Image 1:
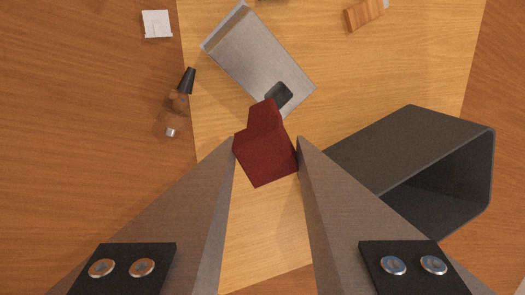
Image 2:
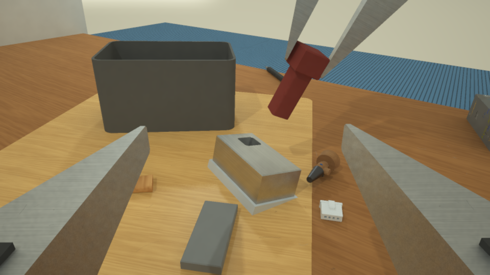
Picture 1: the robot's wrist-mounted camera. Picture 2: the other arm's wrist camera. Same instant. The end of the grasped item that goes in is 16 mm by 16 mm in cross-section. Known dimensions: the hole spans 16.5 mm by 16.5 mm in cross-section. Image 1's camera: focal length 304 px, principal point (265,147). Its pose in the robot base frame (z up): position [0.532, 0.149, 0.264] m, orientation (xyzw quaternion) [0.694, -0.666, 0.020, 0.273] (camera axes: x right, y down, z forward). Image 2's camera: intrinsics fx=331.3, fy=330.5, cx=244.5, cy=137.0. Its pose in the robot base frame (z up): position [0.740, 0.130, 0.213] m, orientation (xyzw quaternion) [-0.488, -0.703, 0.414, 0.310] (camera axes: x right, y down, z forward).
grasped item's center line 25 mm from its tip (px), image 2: (292,87)
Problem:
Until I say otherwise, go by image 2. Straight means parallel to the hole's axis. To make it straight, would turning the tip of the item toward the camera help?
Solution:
Yes
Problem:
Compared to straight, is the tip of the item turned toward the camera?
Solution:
No
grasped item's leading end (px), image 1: (265,113)
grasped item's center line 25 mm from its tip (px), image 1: (265,130)
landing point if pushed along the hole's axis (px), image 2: (269,146)
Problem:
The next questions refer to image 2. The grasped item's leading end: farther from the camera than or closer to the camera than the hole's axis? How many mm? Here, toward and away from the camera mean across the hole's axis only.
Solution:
2.8 mm closer
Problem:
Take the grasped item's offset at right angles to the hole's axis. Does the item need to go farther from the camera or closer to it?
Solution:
Farther from the camera, by 2.8 mm.
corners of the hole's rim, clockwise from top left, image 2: (236,137), (252,136), (262,144), (246,145)
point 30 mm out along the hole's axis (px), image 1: (293,112)
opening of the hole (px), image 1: (278,96)
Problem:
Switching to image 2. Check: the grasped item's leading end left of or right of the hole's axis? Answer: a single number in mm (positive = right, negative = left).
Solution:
18.4
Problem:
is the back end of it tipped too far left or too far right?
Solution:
right
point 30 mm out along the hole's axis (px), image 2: (256,109)
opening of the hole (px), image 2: (249,141)
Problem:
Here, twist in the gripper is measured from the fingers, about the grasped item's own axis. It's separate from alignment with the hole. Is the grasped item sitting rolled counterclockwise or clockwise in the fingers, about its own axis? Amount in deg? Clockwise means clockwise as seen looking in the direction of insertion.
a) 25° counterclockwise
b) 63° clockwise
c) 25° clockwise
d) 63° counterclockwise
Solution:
a
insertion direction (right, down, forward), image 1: [-0.27, -0.48, 0.84]
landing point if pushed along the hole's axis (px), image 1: (253,95)
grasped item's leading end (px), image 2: (277,112)
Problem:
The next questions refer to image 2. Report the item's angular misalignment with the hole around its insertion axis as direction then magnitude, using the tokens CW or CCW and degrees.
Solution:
CW 16
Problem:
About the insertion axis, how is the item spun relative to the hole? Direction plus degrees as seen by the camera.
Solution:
CW 16°
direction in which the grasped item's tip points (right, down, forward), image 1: [0.00, -0.45, 0.89]
